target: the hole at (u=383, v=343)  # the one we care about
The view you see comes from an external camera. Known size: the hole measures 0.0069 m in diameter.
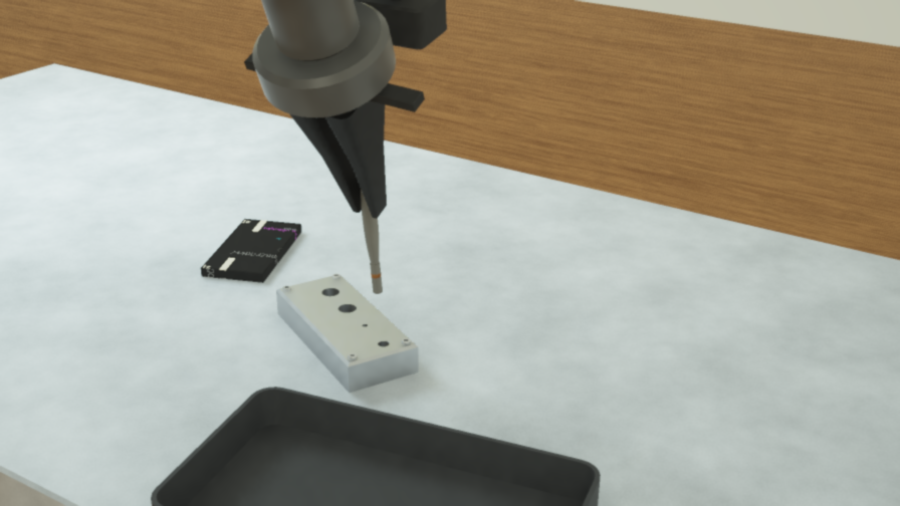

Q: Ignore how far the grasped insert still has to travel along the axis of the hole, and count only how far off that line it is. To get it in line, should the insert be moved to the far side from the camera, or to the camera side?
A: To the camera side, 12.4 mm.
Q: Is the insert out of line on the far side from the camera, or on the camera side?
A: On the far side from the camera, 12.4 mm.
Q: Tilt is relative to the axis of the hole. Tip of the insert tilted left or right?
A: Right
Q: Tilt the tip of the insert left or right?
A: Left
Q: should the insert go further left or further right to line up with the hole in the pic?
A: further right
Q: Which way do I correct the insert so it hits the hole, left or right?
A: right
